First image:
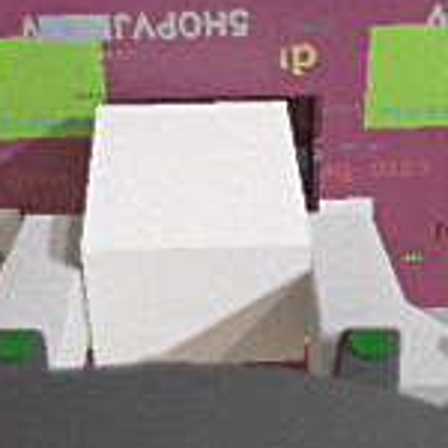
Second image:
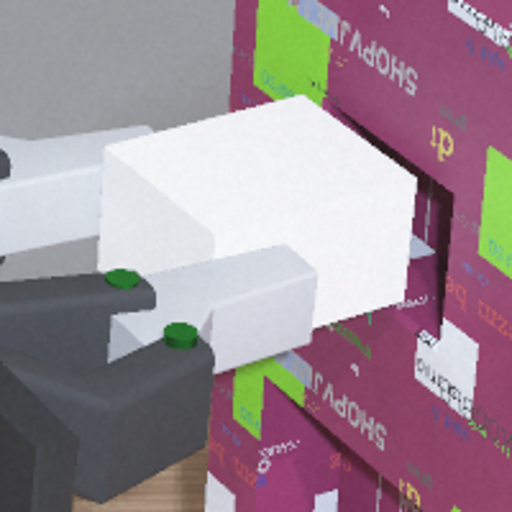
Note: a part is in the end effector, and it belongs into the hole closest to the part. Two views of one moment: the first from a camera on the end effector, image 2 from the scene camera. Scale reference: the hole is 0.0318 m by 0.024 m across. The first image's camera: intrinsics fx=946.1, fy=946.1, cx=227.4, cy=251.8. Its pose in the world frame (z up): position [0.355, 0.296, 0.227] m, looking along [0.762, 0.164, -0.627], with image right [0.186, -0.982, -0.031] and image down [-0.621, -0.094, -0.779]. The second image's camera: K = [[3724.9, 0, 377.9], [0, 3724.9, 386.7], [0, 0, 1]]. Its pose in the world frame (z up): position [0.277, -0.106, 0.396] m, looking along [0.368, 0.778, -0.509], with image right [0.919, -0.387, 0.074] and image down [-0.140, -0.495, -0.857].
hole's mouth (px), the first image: [215, 168]
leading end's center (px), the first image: [193, 160]
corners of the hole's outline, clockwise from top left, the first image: [108, 106], [316, 100], [312, 225], [123, 230]
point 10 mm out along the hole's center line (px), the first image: [214, 205]
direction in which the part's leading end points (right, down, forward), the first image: [-0.05, -0.63, 0.78]
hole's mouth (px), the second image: [380, 223]
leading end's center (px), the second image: [352, 196]
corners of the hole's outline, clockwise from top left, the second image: [325, 104], [450, 197], [436, 345], [314, 248]
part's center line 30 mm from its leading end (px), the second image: [179, 245]
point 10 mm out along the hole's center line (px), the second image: [322, 238]
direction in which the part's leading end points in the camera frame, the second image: [0.80, -0.26, 0.54]
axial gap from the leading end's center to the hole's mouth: 2.9 mm
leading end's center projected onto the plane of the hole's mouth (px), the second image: [369, 192]
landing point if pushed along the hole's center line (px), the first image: [193, 150]
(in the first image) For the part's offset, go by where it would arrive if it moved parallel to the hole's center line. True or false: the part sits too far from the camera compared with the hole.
False
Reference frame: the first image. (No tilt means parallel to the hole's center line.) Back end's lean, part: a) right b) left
a
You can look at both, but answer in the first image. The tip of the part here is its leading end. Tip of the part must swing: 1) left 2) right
2
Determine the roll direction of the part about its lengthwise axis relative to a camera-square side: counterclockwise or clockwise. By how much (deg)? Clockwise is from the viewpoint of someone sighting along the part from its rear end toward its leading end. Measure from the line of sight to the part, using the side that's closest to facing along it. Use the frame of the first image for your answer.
0 degrees
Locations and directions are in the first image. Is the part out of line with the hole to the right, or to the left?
left
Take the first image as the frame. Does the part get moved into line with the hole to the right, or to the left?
right
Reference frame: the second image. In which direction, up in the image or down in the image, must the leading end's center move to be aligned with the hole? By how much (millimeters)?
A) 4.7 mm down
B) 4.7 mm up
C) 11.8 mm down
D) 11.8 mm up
A
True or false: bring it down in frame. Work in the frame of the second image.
True
